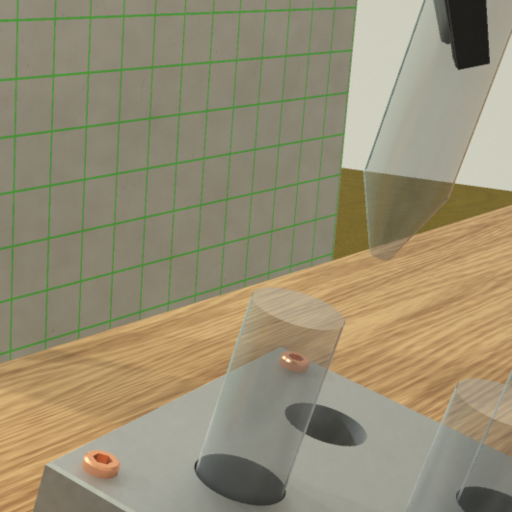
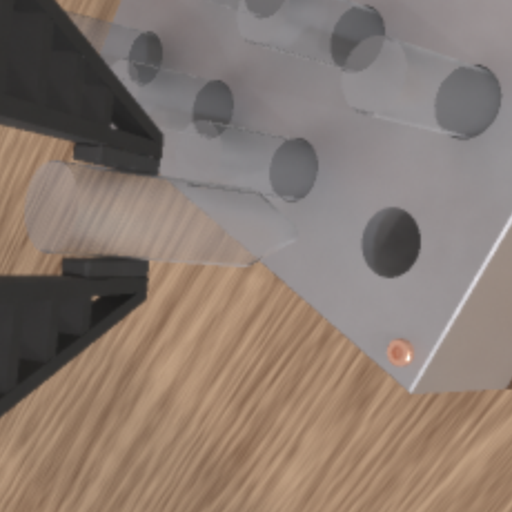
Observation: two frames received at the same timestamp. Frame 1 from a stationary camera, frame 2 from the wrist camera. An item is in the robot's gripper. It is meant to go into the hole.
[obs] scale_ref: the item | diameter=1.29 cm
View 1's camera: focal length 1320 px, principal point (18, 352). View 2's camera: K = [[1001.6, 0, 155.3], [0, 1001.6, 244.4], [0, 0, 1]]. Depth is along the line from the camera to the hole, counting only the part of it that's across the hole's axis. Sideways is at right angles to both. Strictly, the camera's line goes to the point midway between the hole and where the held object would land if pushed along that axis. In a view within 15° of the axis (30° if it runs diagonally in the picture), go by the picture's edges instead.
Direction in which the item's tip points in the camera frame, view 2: [0.76, 0.06, 0.65]
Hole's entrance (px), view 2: (390, 242)
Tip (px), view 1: (380, 255)
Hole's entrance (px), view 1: (325, 424)
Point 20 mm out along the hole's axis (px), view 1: (366, 313)
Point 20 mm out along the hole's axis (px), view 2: (322, 235)
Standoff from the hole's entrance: 29.5 mm
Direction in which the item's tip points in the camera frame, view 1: [-0.22, 0.88, 0.42]
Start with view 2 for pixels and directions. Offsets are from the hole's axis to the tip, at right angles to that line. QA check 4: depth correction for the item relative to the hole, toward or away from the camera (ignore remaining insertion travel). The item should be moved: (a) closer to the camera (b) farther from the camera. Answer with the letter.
b
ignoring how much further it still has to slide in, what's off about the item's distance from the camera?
it's too close
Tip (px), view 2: (291, 232)
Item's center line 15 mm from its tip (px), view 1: (413, 163)
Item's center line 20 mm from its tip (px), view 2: (206, 223)
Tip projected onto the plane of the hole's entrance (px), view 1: (319, 421)
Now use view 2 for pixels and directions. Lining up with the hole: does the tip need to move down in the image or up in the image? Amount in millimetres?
Up, 0.1 mm
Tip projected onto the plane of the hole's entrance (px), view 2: (394, 243)
